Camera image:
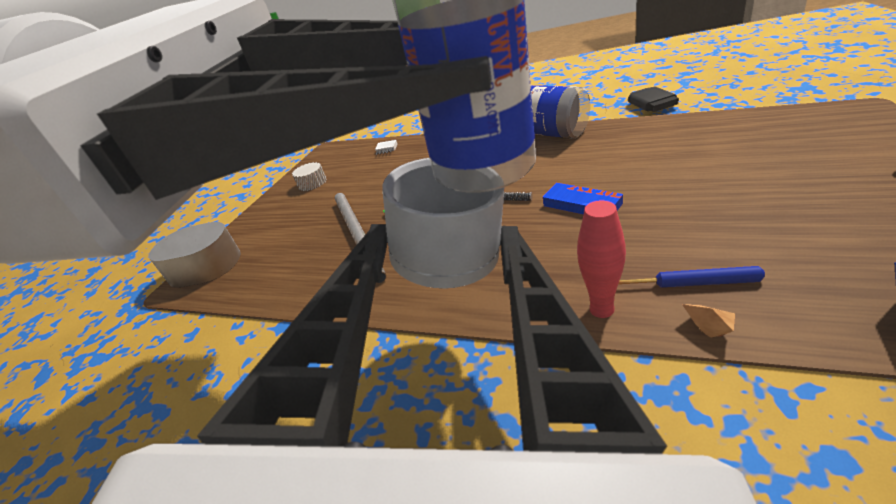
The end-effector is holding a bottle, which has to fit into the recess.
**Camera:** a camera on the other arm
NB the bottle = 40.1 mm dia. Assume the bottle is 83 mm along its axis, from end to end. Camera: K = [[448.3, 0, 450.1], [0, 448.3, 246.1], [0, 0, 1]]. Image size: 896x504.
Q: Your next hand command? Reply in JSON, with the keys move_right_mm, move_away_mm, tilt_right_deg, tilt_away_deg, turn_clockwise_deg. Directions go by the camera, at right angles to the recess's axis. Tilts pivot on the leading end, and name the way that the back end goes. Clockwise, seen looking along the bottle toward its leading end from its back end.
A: {"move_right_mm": -16.2, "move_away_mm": 1.7, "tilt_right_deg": 10, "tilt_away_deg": 1, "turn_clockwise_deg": 0}
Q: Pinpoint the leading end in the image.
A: (484,167)
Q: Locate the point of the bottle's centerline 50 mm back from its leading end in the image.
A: (463,31)
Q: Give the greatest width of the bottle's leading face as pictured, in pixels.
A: 93 px
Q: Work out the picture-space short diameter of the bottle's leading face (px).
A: 44 px
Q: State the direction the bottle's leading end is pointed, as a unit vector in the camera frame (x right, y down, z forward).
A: [0.18, 0.78, 0.60]
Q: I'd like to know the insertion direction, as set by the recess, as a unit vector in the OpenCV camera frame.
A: [0.00, 0.80, 0.60]
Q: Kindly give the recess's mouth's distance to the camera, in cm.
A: 18.4 cm
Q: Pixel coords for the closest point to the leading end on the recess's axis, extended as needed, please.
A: (443,165)
